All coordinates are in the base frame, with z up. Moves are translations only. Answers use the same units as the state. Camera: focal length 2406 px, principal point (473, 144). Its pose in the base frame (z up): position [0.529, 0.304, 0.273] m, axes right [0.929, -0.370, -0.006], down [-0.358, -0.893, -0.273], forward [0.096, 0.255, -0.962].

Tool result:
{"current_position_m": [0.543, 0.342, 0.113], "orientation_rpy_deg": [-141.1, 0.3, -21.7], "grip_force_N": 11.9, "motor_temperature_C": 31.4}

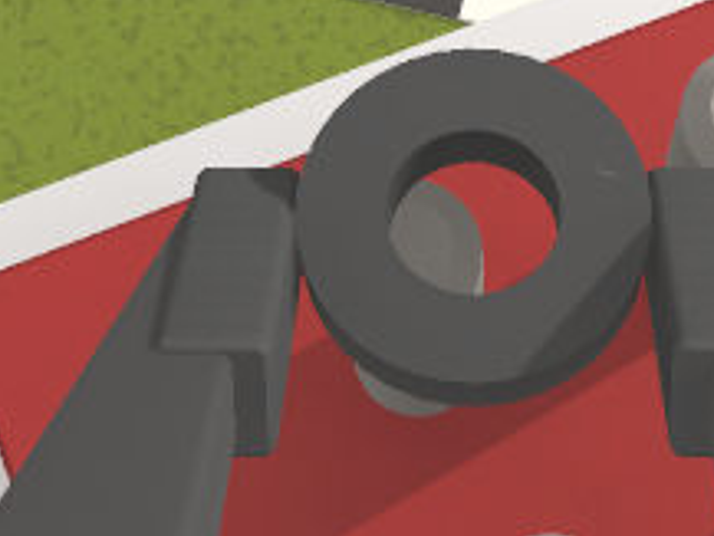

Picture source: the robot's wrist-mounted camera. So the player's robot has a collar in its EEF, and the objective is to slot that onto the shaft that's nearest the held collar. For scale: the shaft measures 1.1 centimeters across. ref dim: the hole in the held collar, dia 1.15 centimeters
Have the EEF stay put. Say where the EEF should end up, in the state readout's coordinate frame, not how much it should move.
[0.543, 0.342, 0.113]
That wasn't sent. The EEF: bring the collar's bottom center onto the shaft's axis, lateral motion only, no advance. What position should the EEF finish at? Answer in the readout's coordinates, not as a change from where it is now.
[0.539, 0.344, 0.113]
